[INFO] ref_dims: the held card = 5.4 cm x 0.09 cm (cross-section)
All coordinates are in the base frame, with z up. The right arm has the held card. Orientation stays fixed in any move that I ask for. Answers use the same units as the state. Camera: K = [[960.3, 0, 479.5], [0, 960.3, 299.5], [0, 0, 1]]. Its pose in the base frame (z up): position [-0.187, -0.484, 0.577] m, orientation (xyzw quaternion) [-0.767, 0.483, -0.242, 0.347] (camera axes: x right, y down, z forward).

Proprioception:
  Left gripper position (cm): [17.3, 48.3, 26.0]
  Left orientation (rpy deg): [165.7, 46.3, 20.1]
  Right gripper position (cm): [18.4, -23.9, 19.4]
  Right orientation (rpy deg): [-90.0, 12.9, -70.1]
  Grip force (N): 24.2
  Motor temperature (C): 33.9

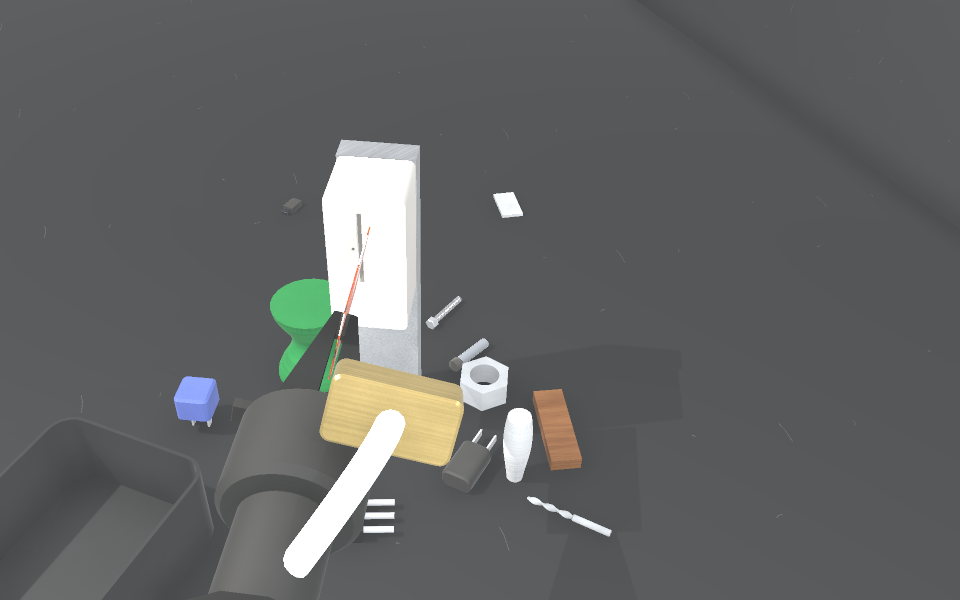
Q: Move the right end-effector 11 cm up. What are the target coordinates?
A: [18.4, -23.9, 30.4]
